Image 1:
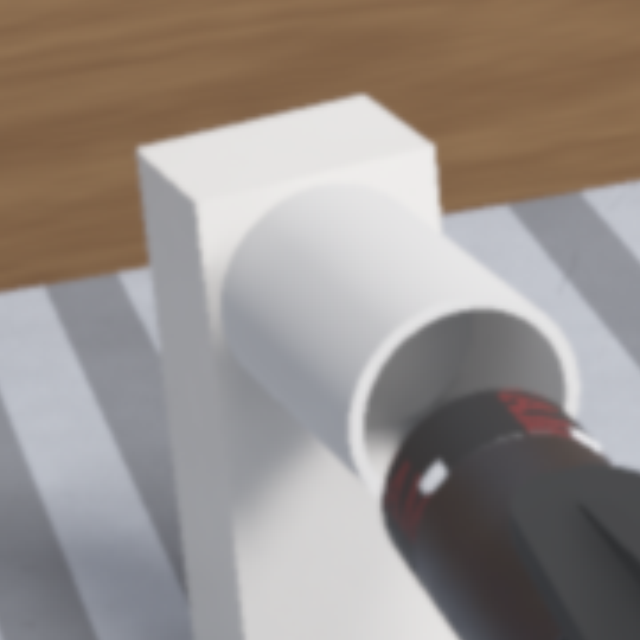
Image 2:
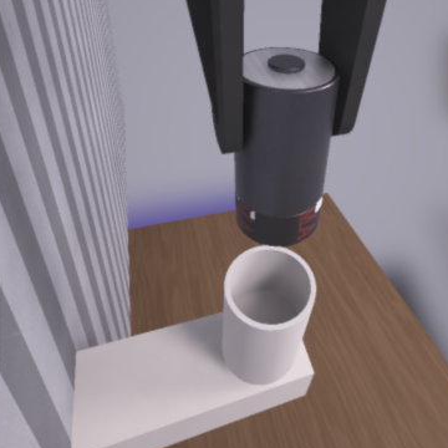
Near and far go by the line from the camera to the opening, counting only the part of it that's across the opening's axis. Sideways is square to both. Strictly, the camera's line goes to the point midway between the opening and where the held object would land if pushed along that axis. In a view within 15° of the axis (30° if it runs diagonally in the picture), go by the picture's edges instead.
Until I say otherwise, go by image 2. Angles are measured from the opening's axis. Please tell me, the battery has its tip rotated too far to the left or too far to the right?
Too far to the right.

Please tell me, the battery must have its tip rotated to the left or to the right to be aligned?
To the left.

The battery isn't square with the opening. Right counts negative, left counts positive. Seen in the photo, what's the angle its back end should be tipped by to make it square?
-4°

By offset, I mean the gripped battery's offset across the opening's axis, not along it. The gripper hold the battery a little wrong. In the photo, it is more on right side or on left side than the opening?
Left side

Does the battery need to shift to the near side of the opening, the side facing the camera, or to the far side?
near

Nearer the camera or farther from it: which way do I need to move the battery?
Nearer the camera.

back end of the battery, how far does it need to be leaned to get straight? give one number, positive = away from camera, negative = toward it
-4°

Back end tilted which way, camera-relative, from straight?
Away from the camera.
